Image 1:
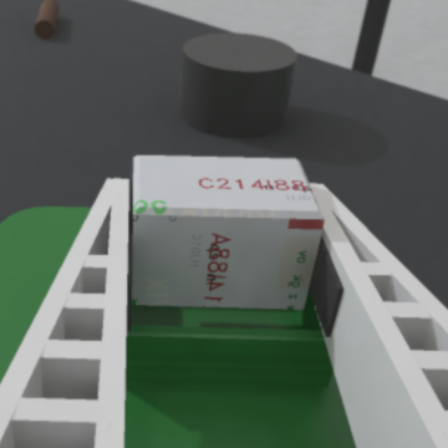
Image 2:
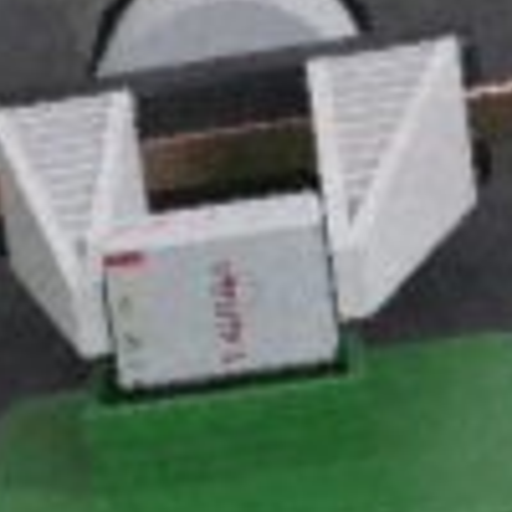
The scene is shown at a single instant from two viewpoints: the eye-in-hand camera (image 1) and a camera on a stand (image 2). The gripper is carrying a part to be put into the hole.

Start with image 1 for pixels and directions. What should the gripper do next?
It's lined up and straight, so push it straight in.

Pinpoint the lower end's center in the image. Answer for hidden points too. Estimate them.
(211, 276)

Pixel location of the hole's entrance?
(218, 283)

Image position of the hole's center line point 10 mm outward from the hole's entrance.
(224, 239)

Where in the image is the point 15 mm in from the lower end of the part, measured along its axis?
(219, 207)

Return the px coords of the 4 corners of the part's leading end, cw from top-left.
(135, 247), (278, 251), (296, 309), (135, 305)

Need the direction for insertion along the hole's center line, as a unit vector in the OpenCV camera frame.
[-0.01, 0.83, 0.56]

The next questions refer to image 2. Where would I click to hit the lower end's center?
(231, 361)

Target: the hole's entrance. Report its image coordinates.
(222, 370)

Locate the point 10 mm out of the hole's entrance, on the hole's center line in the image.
(212, 300)

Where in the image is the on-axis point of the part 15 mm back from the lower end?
(215, 255)

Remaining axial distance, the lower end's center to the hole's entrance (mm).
1.2 mm

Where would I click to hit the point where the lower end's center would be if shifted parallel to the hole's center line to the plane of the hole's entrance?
(232, 369)

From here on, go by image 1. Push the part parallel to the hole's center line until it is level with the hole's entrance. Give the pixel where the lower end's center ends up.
(210, 281)
